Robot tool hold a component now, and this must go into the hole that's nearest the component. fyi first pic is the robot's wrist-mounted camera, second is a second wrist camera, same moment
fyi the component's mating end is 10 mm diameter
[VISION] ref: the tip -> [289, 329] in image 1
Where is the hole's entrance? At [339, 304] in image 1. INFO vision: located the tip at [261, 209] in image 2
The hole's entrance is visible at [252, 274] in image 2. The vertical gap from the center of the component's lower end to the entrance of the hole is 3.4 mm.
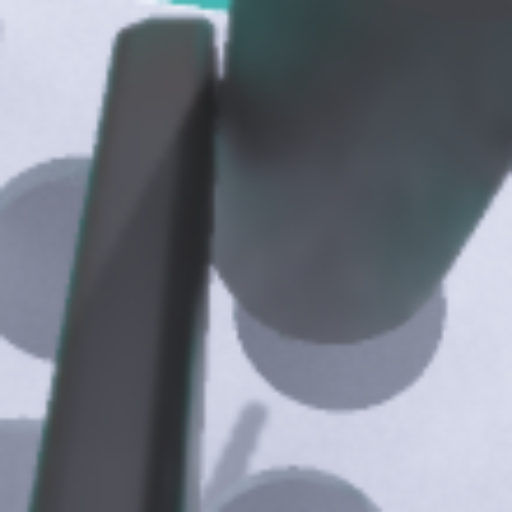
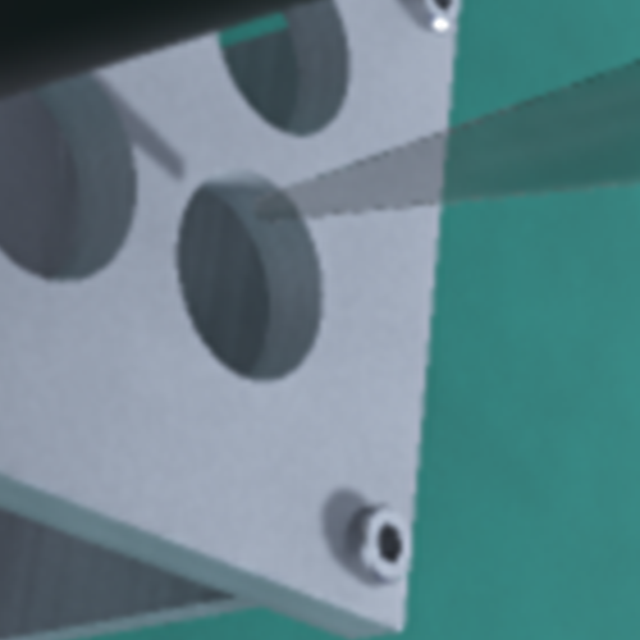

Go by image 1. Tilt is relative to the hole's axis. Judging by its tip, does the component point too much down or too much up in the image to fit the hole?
up
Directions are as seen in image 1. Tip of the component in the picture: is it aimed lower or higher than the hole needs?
higher
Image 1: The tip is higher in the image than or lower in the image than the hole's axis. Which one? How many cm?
Lower, 0.3 cm
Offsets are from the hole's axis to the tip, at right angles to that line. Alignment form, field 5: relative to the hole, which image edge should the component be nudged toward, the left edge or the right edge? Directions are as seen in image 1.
Right edge
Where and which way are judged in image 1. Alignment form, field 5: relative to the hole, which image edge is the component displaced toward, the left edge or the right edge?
Left edge
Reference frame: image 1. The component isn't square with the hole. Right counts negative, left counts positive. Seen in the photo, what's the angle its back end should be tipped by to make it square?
3.6°
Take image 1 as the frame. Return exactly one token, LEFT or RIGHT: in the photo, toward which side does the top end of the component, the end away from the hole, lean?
RIGHT
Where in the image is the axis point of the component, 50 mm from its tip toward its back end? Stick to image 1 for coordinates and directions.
[335, 202]
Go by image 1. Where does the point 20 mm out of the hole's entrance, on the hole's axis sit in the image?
[341, 239]
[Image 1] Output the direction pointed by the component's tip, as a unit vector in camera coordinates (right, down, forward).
[-0.03, 0.35, 0.94]
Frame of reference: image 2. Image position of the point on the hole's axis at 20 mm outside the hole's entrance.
[458, 221]
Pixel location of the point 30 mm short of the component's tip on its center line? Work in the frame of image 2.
[565, 140]
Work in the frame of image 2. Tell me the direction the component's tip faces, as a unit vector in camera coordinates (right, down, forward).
[-0.85, 0.20, 0.49]
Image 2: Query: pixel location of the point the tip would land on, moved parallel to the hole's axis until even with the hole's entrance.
[228, 218]
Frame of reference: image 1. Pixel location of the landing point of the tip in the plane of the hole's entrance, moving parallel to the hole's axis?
[290, 339]
